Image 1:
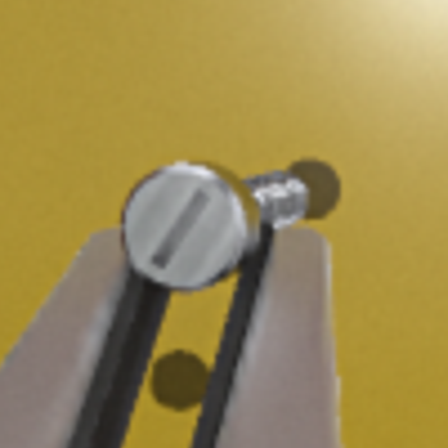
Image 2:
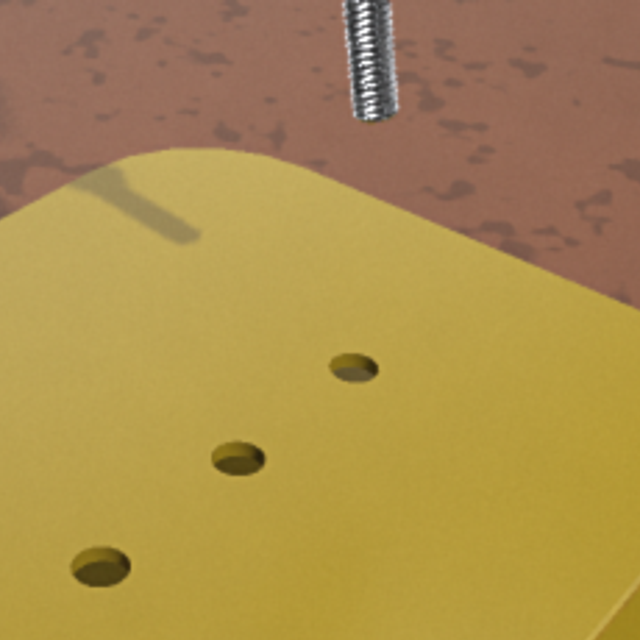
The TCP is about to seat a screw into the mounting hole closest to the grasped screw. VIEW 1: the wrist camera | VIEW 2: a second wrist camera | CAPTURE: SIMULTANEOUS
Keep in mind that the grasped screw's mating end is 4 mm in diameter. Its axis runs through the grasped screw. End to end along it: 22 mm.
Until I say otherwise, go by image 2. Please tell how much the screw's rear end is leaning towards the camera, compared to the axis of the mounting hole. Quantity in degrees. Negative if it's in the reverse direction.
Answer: -2

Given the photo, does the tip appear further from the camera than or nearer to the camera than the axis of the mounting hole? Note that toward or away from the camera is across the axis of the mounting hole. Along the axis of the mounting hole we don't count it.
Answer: Further

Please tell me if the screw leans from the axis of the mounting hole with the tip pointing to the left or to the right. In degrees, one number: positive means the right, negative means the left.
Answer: 10

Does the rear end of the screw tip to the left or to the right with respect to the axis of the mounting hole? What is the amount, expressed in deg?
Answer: Left, 10°
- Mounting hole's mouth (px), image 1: [309, 189]
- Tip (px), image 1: [281, 198]
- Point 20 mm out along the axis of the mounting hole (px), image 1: [289, 222]
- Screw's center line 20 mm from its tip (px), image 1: [193, 225]
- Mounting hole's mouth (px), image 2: [354, 367]
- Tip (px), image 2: [376, 114]
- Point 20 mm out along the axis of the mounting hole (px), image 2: [372, 177]
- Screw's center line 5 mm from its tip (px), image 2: [371, 55]
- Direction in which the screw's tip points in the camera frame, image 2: [0.09, 0.70, 0.71]
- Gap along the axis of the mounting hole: 24.6 mm
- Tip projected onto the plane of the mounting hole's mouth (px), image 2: [352, 354]
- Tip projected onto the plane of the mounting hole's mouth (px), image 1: [307, 161]

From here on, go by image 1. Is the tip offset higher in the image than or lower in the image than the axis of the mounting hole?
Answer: Higher

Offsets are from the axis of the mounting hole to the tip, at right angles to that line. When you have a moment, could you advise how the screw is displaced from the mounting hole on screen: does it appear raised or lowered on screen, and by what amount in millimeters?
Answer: Raised, 2.2 mm
